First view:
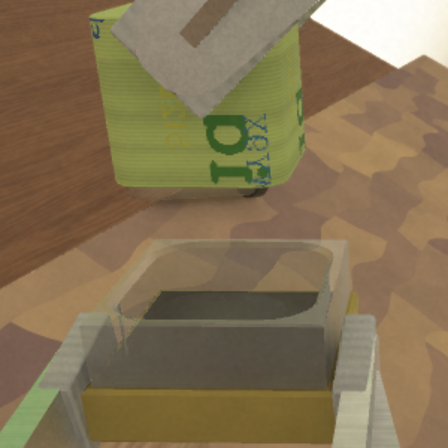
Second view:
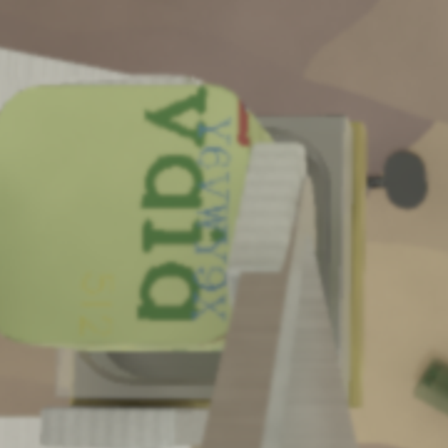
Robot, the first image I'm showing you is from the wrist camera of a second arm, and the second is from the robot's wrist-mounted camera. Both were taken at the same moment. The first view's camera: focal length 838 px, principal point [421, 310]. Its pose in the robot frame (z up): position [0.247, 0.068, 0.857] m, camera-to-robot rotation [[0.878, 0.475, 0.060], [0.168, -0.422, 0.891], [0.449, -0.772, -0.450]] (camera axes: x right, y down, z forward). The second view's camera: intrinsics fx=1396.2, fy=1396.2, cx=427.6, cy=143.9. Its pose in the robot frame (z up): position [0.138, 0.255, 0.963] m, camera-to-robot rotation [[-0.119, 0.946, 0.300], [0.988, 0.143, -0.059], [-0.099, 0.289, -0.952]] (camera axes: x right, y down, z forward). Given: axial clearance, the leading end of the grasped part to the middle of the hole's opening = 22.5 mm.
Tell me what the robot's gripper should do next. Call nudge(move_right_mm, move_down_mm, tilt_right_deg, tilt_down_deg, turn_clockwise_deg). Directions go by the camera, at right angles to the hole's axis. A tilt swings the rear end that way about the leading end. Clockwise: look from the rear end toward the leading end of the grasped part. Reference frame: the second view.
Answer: nudge(0.0, 0.0, 0, 0, 0)
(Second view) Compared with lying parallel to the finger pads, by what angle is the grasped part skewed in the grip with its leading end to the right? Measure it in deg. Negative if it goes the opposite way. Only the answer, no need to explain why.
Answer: 0
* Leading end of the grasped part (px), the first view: [216, 164]
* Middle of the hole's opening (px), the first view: [228, 276]
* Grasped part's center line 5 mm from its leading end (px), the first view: [213, 137]
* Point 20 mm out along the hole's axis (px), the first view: [218, 177]
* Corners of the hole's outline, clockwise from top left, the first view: [163, 242], [333, 243], [308, 317], [102, 316]
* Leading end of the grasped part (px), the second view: [169, 237]
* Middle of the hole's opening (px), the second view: [201, 254]
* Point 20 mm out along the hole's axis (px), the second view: [173, 239]
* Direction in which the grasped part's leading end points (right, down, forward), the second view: [0.03, 0.18, 0.98]
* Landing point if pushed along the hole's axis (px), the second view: [201, 254]
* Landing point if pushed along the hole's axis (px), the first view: [228, 276]
